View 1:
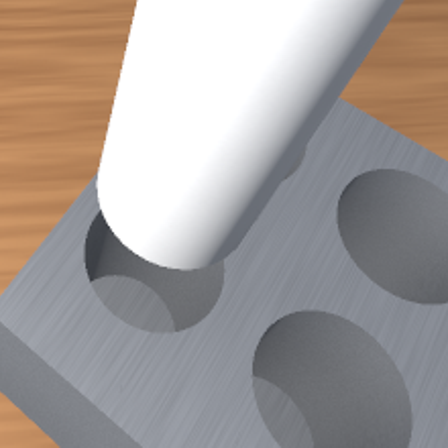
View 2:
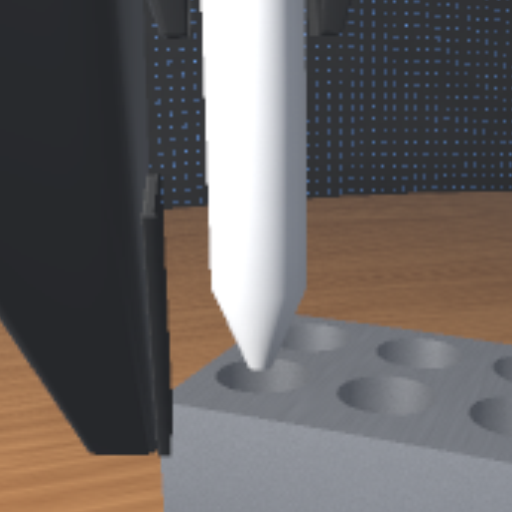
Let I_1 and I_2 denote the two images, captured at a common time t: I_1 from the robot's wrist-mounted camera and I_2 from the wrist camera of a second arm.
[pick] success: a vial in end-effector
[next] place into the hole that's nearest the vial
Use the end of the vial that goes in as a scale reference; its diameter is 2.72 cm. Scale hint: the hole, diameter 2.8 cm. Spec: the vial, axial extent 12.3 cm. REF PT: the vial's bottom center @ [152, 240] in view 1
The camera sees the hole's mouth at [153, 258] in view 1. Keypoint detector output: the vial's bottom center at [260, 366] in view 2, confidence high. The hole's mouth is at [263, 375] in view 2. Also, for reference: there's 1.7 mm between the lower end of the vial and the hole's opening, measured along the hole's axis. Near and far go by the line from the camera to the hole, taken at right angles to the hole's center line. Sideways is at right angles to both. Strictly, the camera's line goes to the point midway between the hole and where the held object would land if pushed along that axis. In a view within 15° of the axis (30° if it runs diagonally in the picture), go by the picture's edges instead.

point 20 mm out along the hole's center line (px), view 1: [170, 220]
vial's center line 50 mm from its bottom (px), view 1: [203, 121]
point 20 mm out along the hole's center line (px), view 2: [262, 309]
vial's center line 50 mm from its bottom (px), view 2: [257, 196]
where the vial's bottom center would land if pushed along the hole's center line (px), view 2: [260, 371]
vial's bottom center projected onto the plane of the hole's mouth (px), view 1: [151, 243]
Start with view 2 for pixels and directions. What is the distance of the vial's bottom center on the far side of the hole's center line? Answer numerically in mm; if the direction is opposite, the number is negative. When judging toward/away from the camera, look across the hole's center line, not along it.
2.7
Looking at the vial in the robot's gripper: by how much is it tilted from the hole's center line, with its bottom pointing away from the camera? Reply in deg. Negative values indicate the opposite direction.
0.0
